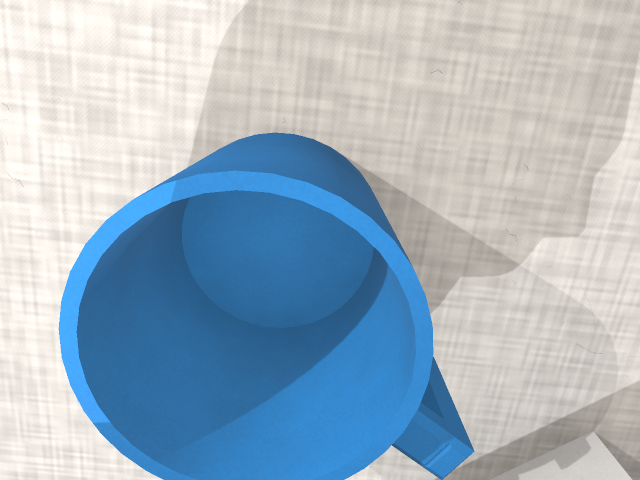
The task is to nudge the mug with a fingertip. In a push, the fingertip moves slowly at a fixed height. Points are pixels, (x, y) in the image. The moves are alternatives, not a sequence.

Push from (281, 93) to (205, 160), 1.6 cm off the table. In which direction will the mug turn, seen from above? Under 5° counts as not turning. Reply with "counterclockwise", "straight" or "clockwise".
counterclockwise

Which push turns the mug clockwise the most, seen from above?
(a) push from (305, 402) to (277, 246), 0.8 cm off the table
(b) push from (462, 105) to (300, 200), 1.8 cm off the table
(a)

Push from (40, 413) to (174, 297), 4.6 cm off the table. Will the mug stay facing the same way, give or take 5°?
No
